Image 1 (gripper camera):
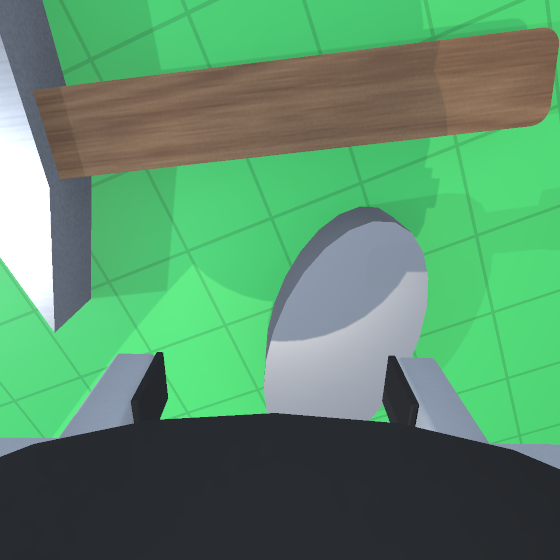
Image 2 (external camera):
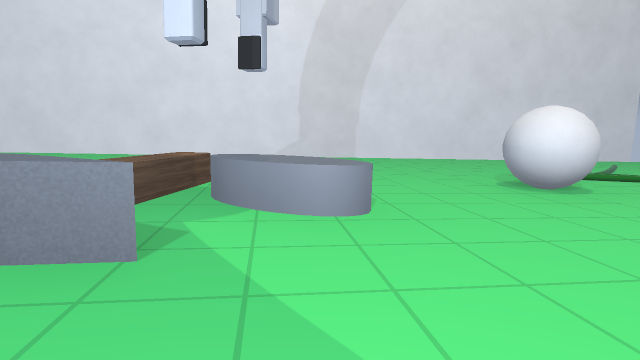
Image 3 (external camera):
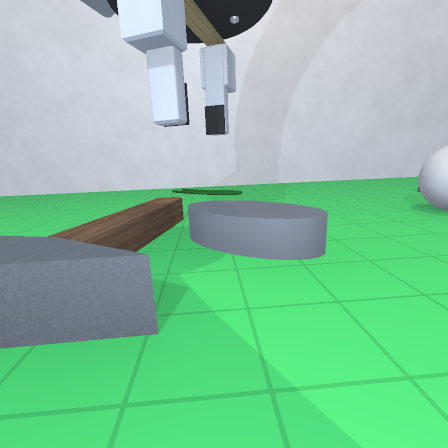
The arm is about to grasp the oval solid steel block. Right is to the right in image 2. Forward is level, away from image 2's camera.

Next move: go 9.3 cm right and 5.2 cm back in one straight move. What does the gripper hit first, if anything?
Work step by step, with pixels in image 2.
Path of the gripper's tip: (225, 59) to (449, 35)
Height above the table: 7.5 cm to 7.5 cm
Nothing is in the way.
Answer: Nothing
